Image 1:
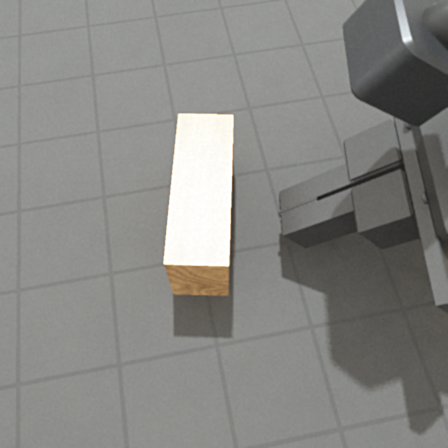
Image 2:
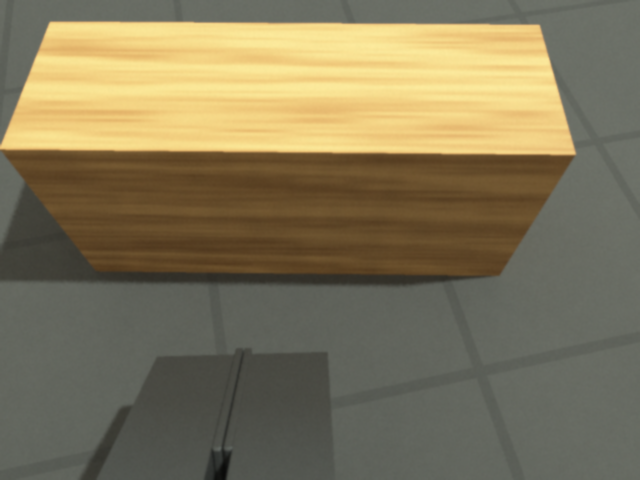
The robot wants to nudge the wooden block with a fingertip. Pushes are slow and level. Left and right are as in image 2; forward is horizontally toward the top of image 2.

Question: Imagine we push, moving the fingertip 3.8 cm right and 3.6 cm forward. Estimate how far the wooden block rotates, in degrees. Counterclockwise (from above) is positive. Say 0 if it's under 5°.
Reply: 17
